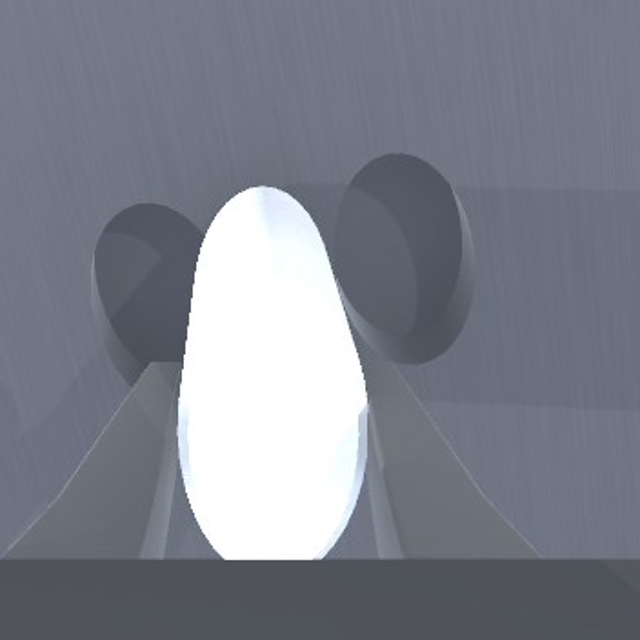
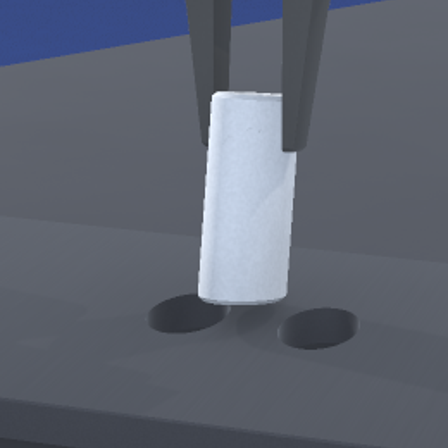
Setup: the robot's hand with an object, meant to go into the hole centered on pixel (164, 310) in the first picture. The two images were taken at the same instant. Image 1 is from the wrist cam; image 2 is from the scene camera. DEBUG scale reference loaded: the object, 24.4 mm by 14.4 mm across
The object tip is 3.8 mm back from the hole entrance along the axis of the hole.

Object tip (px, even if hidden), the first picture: (263, 301)
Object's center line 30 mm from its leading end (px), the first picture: (270, 395)
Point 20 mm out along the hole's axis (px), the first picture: (163, 406)
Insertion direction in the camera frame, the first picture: [-0.07, -0.43, 0.90]
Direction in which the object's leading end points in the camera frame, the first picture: [-0.03, -0.25, 0.97]
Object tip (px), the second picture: (242, 298)
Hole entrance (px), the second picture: (188, 313)
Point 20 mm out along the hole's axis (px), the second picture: (189, 212)
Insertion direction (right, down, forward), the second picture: [-0.02, 0.97, 0.22]
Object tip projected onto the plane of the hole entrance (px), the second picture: (241, 317)
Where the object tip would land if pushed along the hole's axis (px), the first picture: (260, 285)
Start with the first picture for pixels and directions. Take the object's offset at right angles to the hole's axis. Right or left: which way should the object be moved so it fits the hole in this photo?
left
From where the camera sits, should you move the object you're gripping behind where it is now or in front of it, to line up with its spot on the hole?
Behind
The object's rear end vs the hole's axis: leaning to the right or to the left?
Left
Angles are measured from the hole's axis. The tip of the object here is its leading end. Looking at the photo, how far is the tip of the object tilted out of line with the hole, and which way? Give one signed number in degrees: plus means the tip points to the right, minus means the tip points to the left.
2°
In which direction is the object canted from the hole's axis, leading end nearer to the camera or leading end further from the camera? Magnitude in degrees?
Further, 11°
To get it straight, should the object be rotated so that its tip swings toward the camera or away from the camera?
Toward the camera
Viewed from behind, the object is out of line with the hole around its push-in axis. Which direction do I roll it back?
Counterclockwise
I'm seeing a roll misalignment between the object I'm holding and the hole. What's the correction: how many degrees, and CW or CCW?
11° CCW
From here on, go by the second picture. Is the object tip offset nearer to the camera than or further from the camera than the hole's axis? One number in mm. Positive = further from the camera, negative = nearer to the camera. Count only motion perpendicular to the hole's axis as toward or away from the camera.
-2.5
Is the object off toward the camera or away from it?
toward
